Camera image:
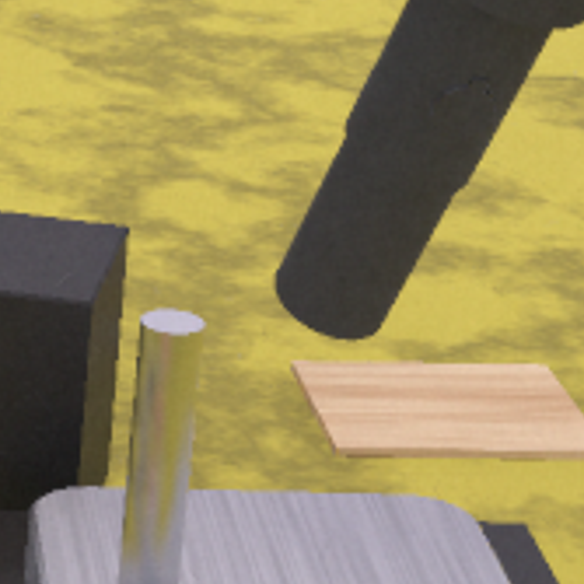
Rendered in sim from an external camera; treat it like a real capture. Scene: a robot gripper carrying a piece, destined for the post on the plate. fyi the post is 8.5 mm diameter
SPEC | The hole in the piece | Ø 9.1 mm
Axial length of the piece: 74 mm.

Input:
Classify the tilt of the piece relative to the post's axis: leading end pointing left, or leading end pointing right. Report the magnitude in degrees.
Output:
Left, 16.6°
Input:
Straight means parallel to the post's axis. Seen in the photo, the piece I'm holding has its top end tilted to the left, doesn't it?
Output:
No
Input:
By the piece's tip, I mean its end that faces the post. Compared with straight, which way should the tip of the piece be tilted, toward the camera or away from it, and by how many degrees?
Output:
Toward the camera, 16.8°
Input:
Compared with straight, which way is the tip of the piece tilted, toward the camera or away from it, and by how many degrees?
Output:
Away from the camera, 16.8°
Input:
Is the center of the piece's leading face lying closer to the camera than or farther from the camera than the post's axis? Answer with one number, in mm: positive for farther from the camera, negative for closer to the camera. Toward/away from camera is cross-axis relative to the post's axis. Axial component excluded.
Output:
-15.7
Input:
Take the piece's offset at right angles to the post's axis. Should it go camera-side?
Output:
No.
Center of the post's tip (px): (172, 321)
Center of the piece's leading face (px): (327, 300)
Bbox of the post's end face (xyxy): [140, 309, 204, 333]
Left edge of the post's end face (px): (140, 318)
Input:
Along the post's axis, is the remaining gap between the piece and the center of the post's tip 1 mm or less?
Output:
No
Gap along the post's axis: 11.0 mm
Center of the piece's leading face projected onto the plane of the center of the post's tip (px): (318, 382)
